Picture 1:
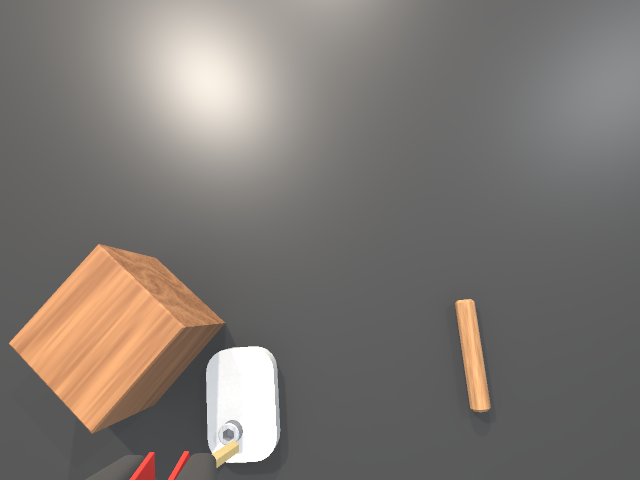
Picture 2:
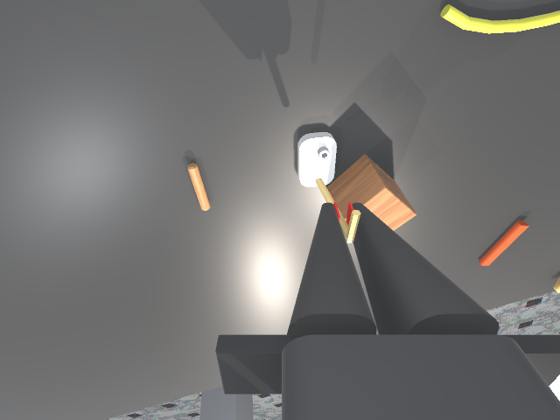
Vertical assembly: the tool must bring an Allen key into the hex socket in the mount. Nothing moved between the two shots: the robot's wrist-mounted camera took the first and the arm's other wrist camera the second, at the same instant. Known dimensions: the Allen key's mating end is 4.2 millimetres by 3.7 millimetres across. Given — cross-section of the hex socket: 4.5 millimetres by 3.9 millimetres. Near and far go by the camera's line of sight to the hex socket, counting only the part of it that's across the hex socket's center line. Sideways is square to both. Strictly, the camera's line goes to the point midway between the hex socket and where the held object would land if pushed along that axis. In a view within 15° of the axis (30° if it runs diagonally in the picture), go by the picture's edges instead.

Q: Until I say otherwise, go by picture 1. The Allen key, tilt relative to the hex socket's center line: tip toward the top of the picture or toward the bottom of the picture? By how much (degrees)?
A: down, 1°

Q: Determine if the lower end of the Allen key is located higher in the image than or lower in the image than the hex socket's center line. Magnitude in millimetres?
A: higher, 3.1 mm

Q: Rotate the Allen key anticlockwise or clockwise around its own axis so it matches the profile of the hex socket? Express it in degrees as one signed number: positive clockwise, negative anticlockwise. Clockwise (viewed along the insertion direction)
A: -3

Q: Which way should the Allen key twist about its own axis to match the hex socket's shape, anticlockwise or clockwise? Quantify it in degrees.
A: anticlockwise, 3°

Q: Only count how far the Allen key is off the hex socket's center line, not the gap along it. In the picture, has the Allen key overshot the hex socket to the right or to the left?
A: It has overshot to the right.

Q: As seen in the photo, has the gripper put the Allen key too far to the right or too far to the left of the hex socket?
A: It has put it too far to the right.

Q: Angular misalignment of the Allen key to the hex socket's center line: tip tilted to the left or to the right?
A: right

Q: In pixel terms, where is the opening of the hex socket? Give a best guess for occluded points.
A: (228, 435)

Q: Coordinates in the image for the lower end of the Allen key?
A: (233, 447)

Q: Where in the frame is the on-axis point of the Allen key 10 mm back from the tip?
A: (219, 457)

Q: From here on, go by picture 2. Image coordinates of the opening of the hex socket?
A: (324, 155)

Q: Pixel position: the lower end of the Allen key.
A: (318, 180)

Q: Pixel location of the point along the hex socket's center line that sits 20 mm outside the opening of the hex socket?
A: (331, 171)

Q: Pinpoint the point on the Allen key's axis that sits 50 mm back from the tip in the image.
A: (350, 238)

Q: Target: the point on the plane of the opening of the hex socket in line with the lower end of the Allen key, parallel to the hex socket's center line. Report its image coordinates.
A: (311, 160)

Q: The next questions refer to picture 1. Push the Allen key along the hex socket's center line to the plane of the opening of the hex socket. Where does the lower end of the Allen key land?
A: (252, 426)

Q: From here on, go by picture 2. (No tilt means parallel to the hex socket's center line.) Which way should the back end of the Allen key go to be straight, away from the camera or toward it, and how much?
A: Toward the camera, 4 degrees.

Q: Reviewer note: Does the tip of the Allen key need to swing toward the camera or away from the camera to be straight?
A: The tip needs to swing 4° away from the camera.

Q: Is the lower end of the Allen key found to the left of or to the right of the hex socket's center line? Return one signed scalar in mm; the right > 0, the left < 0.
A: -9.3

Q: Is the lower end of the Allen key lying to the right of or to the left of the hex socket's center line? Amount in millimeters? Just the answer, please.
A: left, 9.3 mm
